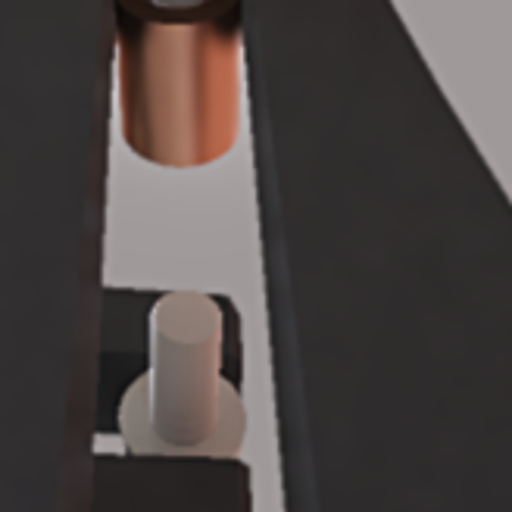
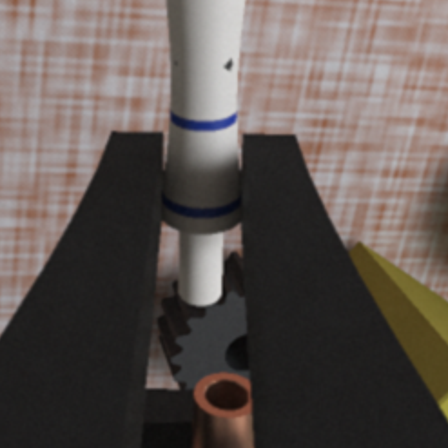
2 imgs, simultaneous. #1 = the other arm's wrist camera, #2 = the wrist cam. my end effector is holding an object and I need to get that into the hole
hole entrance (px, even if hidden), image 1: [180, 123]
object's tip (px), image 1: [187, 315]
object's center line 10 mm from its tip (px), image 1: [183, 403]
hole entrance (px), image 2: [226, 394]
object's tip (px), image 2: [199, 293]
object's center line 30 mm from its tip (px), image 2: [204, 67]
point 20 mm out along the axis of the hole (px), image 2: [237, 264]
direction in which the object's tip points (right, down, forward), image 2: [0.01, 0.90, 0.43]
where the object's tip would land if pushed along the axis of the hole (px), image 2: [194, 391]
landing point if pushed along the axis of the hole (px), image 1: [184, 168]

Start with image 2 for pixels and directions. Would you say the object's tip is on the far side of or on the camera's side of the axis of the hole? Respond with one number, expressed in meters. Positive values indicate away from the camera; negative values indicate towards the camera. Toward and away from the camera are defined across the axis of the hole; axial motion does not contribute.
0.000

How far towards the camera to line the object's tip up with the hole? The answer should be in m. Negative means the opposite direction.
0.000

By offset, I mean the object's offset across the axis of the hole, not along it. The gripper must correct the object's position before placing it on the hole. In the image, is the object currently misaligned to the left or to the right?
To the left

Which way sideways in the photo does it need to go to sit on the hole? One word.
right

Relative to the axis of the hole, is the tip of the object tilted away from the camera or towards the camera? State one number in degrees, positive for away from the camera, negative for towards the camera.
2

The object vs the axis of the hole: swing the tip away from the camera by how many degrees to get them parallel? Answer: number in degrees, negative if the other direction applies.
-2

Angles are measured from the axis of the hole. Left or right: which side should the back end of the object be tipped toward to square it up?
Right

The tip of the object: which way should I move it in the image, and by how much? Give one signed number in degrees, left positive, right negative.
2°
